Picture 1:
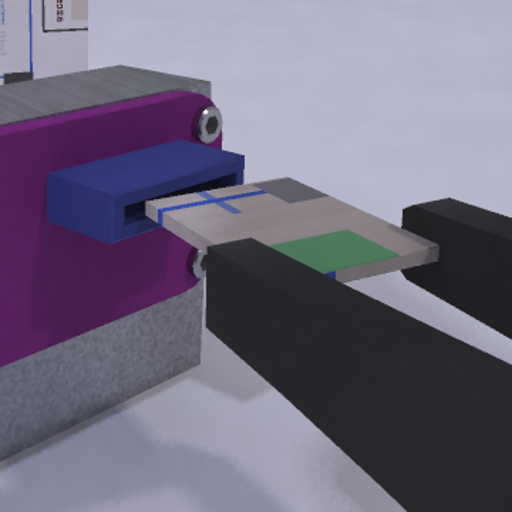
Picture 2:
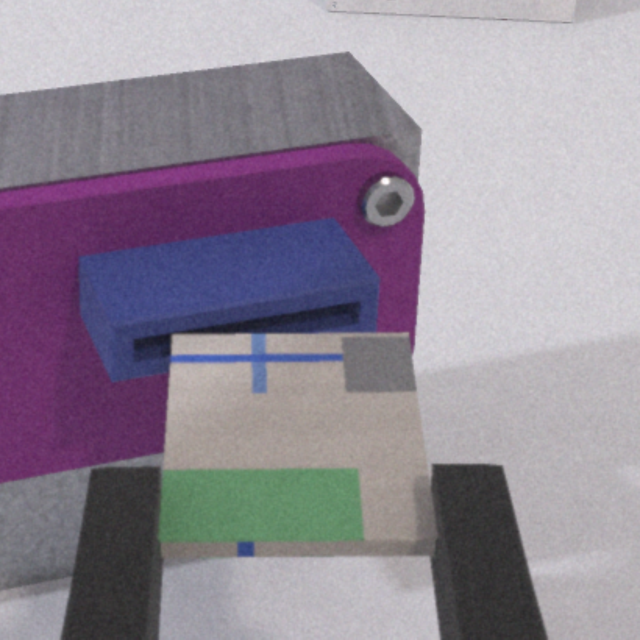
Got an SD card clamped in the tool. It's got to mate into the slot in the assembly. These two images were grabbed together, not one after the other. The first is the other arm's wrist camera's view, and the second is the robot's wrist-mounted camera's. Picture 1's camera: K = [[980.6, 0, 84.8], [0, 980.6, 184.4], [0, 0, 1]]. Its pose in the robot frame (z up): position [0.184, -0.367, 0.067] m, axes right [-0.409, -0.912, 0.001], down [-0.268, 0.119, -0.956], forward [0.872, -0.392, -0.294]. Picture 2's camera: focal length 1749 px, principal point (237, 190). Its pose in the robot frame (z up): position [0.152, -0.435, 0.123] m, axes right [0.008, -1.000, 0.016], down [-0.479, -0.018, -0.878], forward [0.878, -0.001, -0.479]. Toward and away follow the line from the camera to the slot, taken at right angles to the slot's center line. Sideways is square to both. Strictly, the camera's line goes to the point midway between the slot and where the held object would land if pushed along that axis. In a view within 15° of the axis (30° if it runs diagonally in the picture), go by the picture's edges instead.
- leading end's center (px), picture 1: (218, 195)
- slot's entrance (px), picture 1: (183, 197)
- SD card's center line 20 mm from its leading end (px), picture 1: (300, 239)
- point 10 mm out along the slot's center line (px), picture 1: (237, 213)
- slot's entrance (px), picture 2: (248, 331)
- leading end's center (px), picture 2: (290, 341)
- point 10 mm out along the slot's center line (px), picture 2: (281, 384)
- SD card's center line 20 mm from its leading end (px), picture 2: (294, 462)
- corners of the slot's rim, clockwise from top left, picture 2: (133, 339), (360, 300), (359, 323), (133, 362)
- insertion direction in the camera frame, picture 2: [-0.32, -0.46, 0.83]
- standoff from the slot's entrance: 4.0 mm
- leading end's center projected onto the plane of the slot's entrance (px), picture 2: (277, 321)
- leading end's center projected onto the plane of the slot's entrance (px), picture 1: (197, 189)
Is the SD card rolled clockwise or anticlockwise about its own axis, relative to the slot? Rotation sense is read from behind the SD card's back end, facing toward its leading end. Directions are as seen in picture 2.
anticlockwise
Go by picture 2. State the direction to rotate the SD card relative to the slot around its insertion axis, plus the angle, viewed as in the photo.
clockwise, 2°
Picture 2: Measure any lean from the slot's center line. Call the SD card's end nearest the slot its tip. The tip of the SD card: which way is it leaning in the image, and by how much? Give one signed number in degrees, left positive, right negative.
-17°
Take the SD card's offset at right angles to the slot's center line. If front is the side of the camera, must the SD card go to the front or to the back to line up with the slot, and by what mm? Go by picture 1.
To the front, 2.6 mm.
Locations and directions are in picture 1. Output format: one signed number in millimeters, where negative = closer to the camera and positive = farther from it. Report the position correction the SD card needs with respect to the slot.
-2.6
